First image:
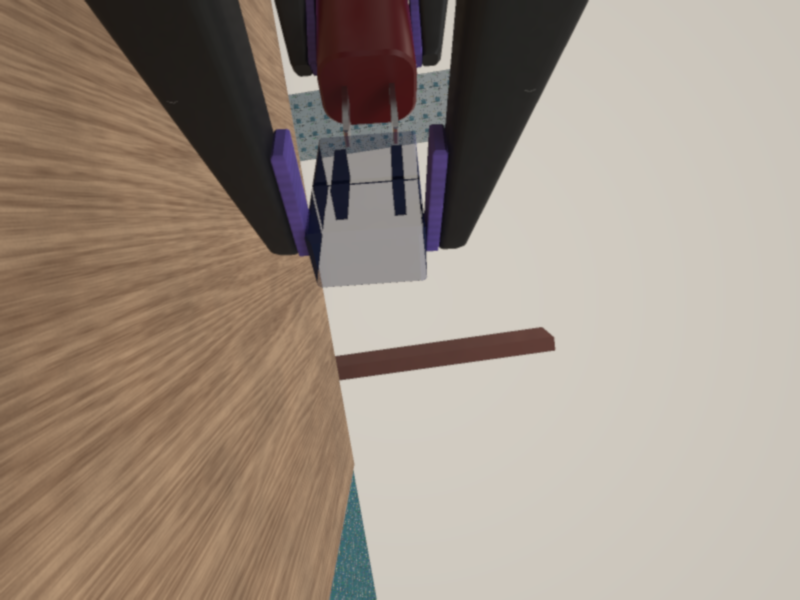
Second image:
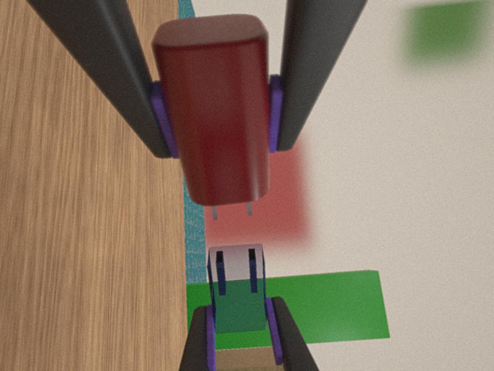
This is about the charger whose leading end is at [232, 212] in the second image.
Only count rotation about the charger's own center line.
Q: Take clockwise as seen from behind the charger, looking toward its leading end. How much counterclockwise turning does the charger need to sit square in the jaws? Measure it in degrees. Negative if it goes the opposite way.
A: -2.6
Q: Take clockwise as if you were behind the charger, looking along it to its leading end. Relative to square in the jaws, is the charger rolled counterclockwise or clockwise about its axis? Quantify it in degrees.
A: Counterclockwise, 2.6°
